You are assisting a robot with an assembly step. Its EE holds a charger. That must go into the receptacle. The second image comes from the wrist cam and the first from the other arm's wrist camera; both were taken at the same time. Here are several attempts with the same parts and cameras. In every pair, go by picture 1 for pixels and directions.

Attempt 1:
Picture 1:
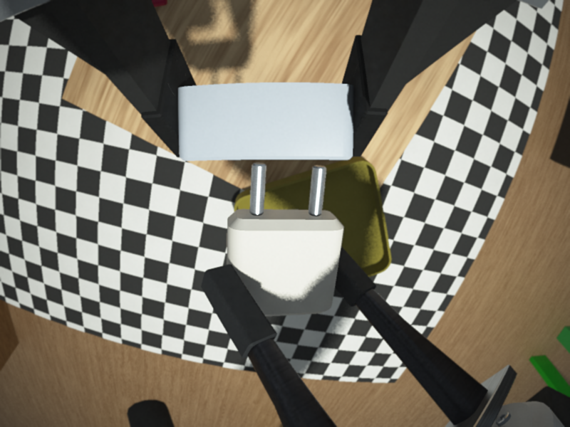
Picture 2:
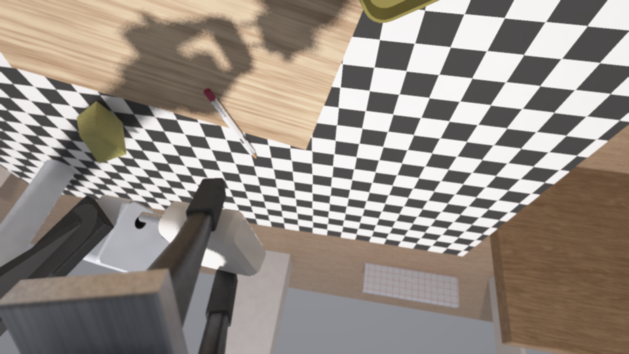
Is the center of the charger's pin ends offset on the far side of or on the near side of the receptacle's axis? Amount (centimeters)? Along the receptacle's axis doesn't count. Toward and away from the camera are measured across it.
0.01 cm to the near side

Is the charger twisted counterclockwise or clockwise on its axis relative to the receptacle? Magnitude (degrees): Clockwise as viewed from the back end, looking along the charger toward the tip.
10.7° clockwise

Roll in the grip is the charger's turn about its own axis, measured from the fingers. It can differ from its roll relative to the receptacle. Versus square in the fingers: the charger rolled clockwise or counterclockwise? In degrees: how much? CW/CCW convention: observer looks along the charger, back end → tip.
29.0° counterclockwise
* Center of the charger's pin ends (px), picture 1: (289, 164)
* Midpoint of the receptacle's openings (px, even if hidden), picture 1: (273, 152)

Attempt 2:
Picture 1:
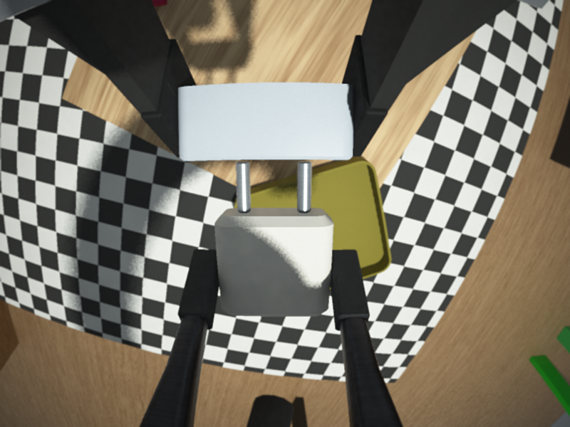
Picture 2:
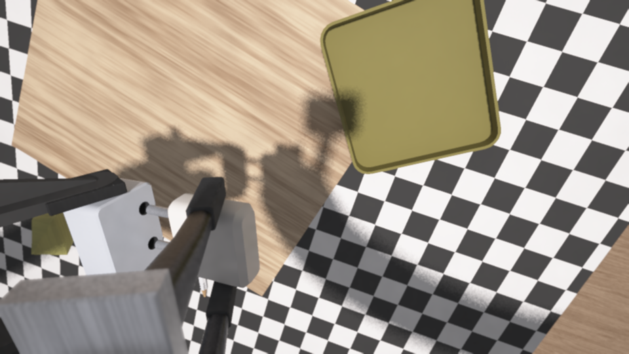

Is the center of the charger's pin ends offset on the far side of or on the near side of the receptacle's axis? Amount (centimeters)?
0.00 cm

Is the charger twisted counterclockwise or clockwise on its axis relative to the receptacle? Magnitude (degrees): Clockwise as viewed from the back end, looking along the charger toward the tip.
0.0°

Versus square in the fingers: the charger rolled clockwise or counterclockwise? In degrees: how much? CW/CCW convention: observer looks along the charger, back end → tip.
0.0°
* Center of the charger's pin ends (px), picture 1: (273, 161)
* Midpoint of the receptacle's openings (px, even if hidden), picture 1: (273, 152)
